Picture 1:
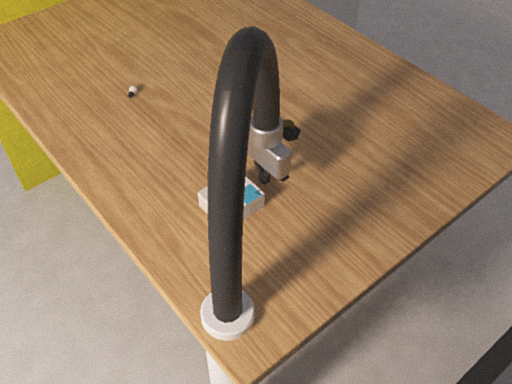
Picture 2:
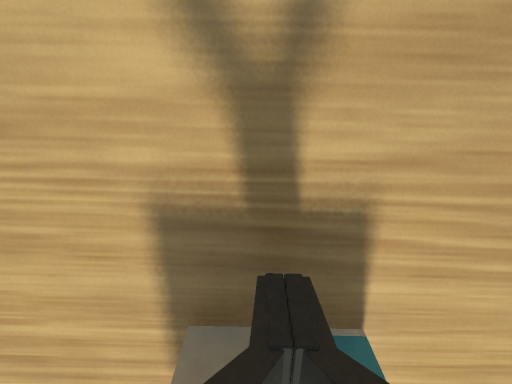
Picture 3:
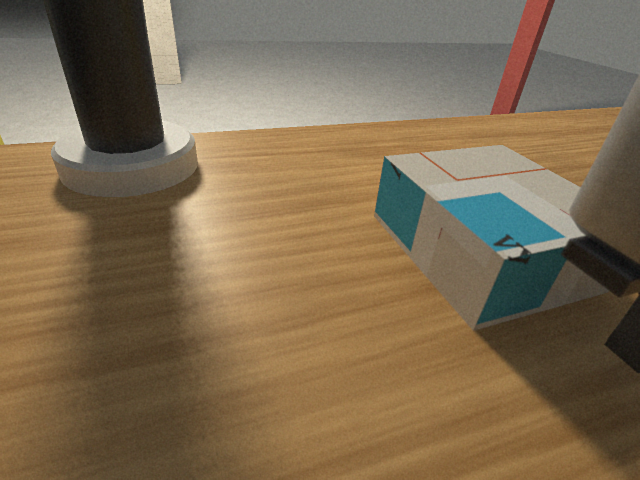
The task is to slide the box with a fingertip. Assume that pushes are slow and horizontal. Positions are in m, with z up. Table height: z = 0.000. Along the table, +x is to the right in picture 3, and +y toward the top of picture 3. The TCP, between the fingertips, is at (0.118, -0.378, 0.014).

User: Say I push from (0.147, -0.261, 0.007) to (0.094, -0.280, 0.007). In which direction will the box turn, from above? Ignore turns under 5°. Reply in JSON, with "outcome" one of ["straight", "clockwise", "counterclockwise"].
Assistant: {"outcome": "counterclockwise"}
